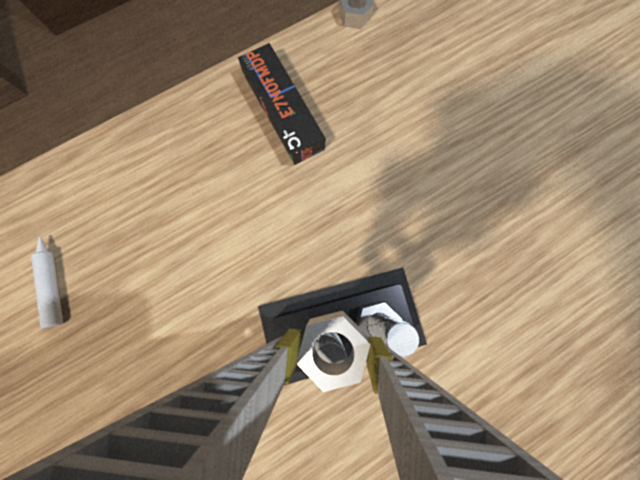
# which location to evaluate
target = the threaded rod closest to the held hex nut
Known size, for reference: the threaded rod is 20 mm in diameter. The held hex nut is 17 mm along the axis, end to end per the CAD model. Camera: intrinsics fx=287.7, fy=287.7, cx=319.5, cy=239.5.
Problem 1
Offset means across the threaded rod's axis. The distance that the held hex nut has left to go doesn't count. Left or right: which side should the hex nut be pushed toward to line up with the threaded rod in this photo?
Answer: left
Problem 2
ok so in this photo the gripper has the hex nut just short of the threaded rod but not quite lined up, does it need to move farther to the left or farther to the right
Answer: farther to the left
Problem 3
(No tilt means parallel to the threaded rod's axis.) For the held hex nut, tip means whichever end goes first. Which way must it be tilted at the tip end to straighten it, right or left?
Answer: left
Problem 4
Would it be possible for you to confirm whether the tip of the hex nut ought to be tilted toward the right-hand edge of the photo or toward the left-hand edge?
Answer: It ought to be tilted toward the left-hand edge.
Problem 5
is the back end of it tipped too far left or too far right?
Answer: left
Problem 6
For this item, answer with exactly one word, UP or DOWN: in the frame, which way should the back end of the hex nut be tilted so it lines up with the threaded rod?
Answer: UP
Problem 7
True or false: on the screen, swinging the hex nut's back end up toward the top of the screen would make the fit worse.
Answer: False
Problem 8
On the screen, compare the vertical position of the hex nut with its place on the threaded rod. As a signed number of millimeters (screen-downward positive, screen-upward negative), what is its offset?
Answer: -10.9 mm
